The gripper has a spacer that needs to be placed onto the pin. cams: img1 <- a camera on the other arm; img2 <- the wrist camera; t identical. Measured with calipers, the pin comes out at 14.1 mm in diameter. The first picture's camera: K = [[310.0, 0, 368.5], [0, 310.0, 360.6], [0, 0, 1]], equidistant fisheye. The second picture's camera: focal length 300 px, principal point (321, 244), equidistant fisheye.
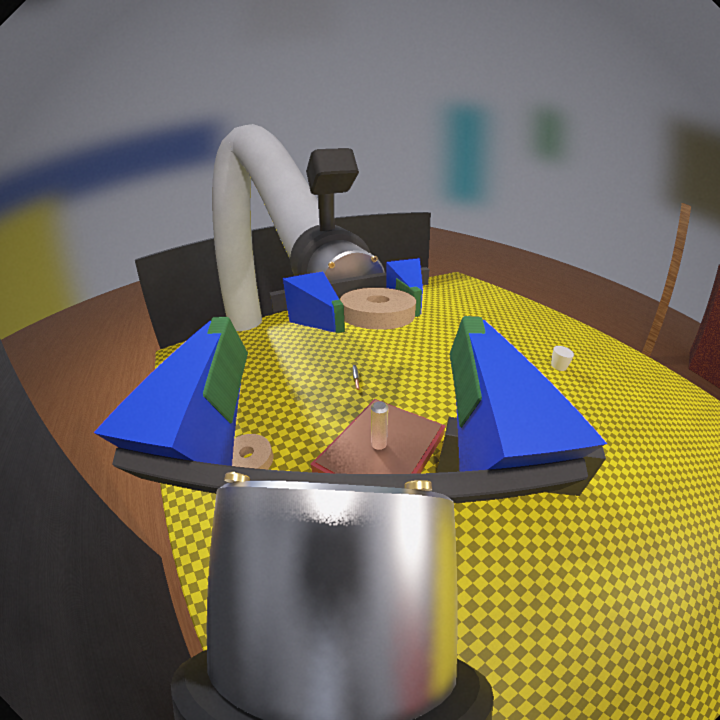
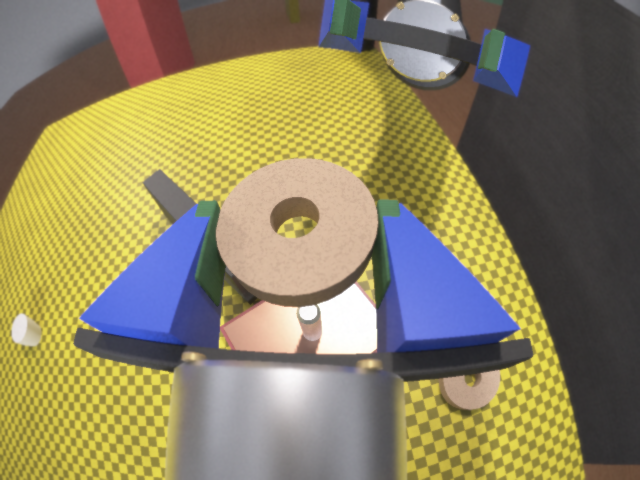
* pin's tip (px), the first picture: (379, 405)
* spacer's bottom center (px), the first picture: (377, 314)
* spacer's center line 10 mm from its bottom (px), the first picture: (378, 300)
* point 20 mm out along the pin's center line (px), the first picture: (379, 385)
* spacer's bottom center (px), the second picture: (298, 235)
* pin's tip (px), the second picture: (308, 311)
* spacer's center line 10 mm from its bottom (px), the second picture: (294, 218)
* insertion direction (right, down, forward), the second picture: [0.03, 0.51, 0.86]
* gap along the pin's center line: 79.3 mm
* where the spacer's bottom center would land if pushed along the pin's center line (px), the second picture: (312, 311)
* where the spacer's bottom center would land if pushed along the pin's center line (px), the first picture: (377, 406)
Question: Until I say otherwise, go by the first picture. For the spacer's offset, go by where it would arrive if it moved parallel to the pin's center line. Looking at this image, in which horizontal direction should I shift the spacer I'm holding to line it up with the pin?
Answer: To the right.
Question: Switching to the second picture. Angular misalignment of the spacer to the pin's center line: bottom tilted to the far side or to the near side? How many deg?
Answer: 1° to the far side
